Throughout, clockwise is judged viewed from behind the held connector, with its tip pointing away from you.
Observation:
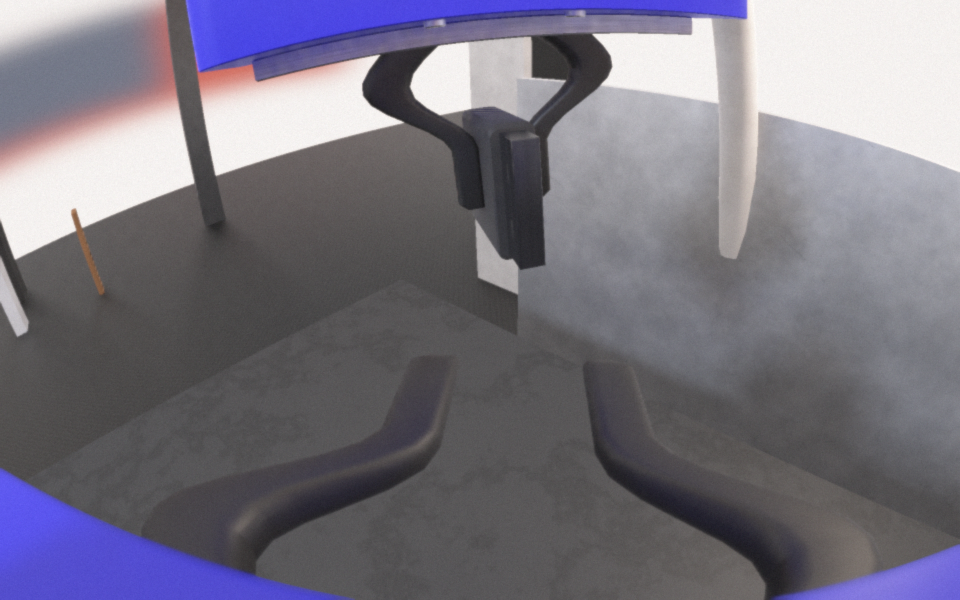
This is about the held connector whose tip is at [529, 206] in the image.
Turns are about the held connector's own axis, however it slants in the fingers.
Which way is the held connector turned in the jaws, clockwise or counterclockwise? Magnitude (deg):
1° counterclockwise
